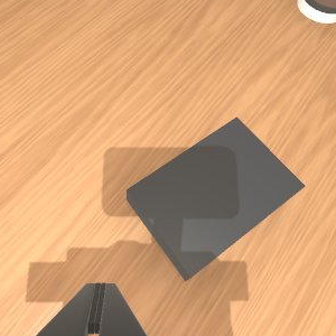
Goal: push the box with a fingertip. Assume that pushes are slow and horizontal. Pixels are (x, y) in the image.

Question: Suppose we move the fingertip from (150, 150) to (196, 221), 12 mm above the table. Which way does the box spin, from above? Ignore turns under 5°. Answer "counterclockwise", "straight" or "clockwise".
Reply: counterclockwise
